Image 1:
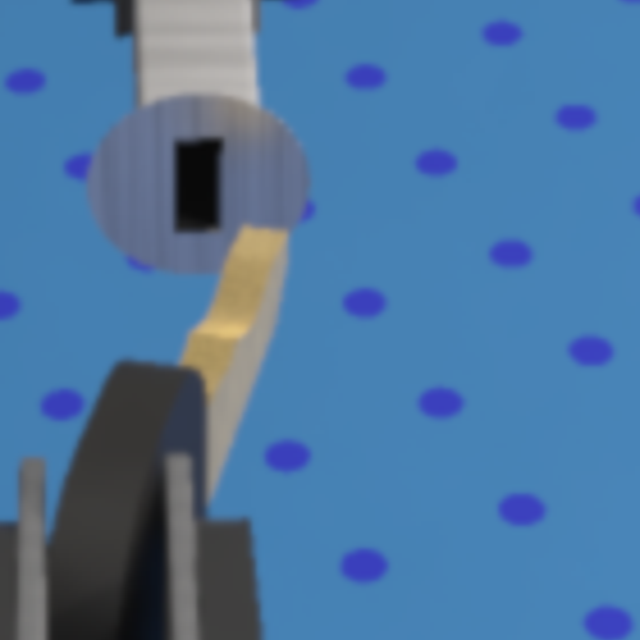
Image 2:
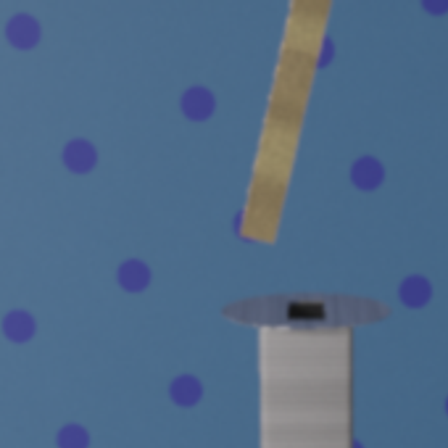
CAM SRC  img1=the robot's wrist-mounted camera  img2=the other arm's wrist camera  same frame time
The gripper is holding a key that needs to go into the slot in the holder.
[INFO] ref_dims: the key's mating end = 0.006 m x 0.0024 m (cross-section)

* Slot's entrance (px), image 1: [198, 185]
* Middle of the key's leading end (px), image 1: [265, 244]
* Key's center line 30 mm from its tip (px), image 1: [139, 568]
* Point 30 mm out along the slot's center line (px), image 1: [218, 557]
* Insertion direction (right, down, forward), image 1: [0.00, -0.66, 0.76]
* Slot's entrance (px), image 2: [306, 310]
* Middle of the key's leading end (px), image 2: [257, 235]
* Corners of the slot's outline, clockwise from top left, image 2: [288, 301], [324, 301], [325, 320], [287, 320]
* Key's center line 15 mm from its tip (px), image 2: [306, 20]
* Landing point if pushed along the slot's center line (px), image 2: [258, 311]
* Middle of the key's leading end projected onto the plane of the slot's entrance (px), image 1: [260, 185]
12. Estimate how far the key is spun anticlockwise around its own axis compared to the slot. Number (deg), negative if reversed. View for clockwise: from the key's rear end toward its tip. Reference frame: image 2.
0
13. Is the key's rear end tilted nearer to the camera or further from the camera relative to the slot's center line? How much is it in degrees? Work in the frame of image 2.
Nearer, 7°
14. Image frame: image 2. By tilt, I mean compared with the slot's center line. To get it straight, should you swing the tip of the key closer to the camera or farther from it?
closer
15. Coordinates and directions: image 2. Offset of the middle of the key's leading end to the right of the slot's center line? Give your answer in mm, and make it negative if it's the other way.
-3
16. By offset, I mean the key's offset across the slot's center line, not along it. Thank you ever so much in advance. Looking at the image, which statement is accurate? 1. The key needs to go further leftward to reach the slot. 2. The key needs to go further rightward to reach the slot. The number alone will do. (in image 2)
2
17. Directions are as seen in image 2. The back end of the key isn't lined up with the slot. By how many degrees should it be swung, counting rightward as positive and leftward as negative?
-14°
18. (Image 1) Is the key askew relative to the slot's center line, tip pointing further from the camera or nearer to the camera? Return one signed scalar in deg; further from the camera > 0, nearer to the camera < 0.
7
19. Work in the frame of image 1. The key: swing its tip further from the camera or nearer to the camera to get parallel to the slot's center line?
Nearer
